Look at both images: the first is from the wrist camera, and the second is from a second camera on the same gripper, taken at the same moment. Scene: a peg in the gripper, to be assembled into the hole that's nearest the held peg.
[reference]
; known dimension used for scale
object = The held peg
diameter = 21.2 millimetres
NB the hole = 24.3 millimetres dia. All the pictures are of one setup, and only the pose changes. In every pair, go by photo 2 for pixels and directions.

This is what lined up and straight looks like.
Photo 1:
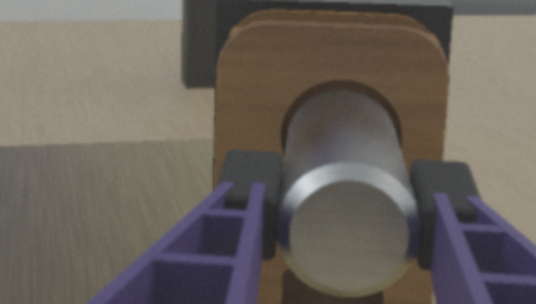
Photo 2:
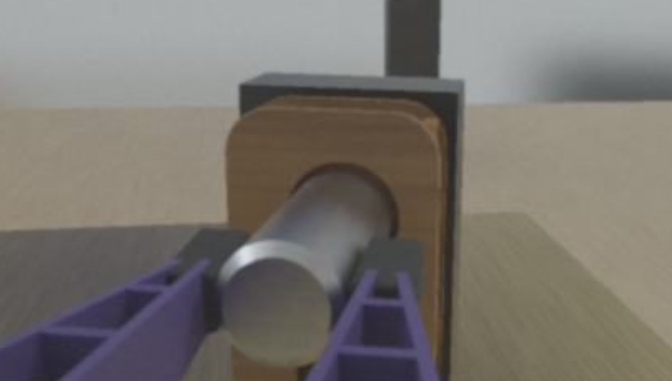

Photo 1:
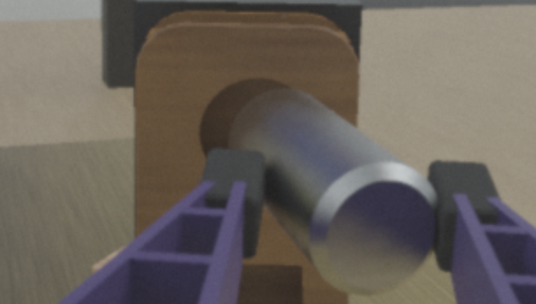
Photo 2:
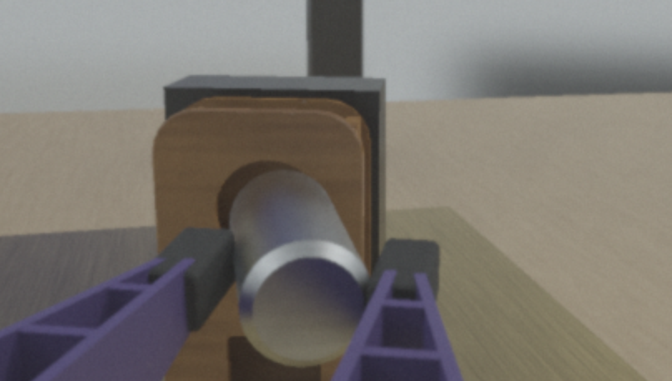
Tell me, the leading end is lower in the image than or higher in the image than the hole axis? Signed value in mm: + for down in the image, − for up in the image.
-1.4

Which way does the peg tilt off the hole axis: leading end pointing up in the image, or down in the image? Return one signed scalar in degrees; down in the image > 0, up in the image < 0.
-0.6
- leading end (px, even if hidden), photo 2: (281, 216)
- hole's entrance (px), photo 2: (270, 214)

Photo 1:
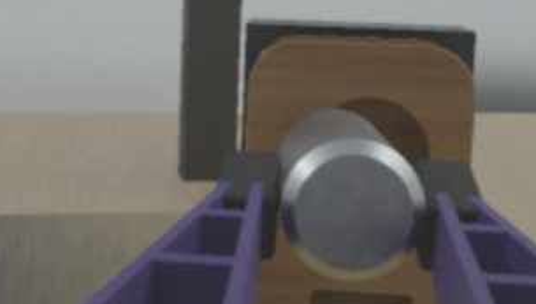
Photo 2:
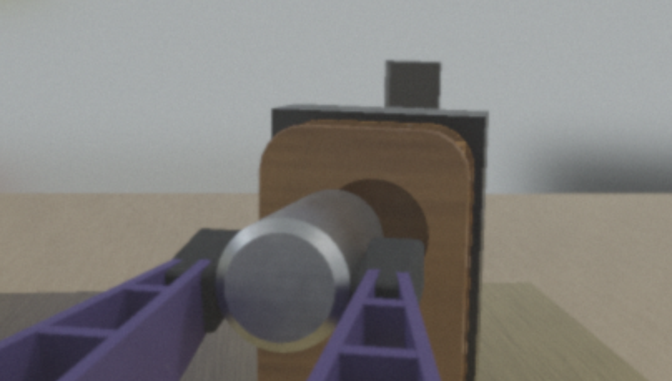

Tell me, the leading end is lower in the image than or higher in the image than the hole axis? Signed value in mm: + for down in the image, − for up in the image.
0.3

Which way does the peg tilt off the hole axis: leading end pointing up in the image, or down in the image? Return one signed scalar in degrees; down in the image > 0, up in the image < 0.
3.0
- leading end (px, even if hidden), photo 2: (334, 238)
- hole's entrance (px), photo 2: (372, 234)
